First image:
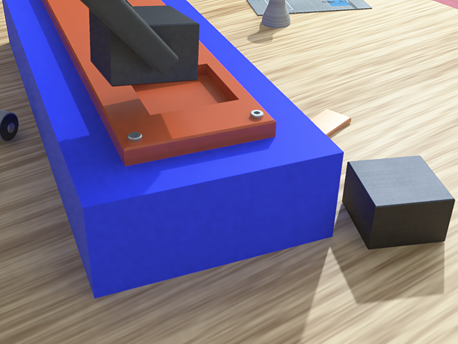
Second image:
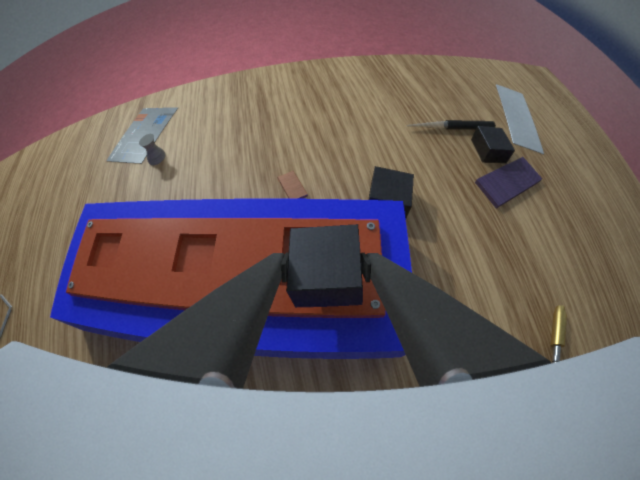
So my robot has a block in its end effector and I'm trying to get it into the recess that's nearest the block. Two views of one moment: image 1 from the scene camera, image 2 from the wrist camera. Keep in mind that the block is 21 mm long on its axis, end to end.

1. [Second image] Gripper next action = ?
Swing the block's upper end 7° to the right and 5° toward the viewer, pivoting on its leading end. Move the block 8 mm to the left and 17 mm away from the viewer. Then guide it straight in.
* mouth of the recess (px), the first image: (180, 87)
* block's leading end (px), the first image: (142, 71)
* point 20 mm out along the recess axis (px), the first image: (179, 40)
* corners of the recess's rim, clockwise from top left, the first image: (125, 75), (206, 63), (239, 99), (150, 115)
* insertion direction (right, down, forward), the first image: [-0.02, 0.83, 0.55]
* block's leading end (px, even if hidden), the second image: (328, 276)
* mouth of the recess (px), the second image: (314, 255)
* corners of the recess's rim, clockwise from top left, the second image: (283, 226), (345, 227), (347, 286), (279, 285)
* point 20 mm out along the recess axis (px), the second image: (313, 238)
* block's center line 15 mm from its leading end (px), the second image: (325, 262)
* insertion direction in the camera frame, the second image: [0.00, 0.46, 0.89]
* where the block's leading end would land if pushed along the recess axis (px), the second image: (327, 285)
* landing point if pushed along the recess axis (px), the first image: (144, 102)
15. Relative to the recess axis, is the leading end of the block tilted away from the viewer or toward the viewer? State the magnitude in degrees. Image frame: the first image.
8° toward
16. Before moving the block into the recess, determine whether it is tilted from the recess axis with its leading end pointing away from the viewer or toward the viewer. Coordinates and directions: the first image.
toward
